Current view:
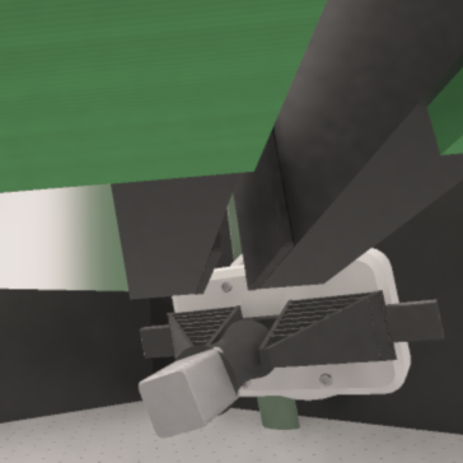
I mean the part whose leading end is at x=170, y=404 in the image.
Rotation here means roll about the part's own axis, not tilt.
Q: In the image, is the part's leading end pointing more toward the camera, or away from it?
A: toward

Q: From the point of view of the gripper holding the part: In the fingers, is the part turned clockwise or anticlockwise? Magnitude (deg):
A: clockwise, 14°
